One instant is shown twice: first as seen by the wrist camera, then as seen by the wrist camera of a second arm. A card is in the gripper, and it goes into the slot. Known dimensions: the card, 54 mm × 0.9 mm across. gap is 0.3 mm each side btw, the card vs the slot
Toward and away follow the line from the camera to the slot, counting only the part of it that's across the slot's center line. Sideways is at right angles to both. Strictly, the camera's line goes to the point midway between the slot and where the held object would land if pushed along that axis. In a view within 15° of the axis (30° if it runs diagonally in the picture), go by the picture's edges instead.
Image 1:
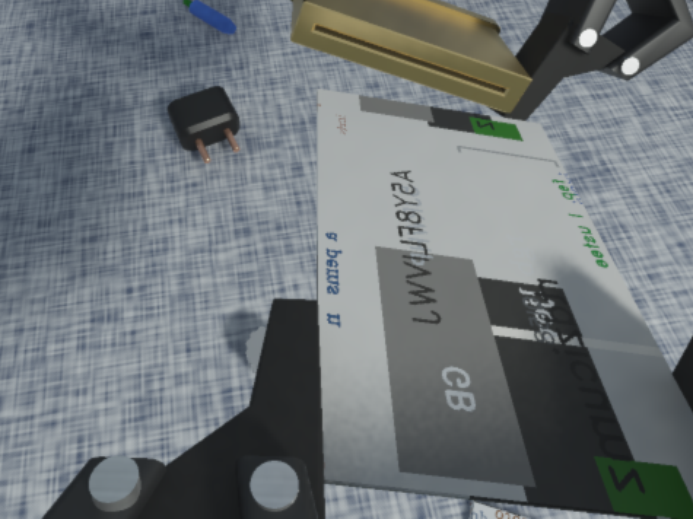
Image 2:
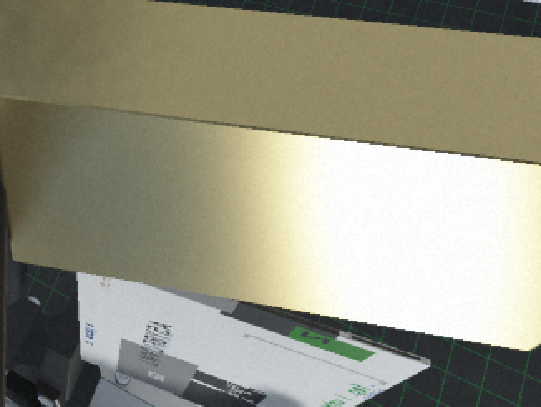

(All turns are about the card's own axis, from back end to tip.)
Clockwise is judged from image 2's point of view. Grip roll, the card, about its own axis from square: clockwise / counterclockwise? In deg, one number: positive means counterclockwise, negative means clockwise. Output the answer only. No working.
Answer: 8
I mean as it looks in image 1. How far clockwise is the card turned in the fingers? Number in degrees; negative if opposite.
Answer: 8
